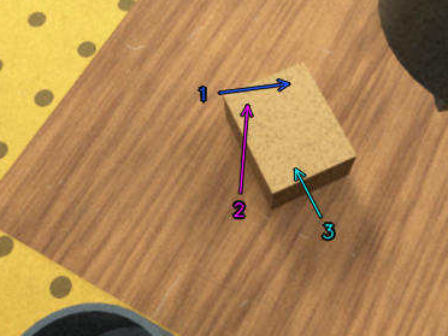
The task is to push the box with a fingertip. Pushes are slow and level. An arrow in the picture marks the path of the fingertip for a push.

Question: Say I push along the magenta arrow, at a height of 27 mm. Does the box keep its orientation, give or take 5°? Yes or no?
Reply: No

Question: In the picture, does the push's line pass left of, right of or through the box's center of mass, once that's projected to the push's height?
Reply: Left of it

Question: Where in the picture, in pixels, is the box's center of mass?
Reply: (287, 136)

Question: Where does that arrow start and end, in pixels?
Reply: From (240, 192) to (247, 106)
